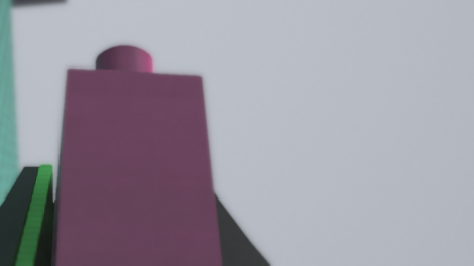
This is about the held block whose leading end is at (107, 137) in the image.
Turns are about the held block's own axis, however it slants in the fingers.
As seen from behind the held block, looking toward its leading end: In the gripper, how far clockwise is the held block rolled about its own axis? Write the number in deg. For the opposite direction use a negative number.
6
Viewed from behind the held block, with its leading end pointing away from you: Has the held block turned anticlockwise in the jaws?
No
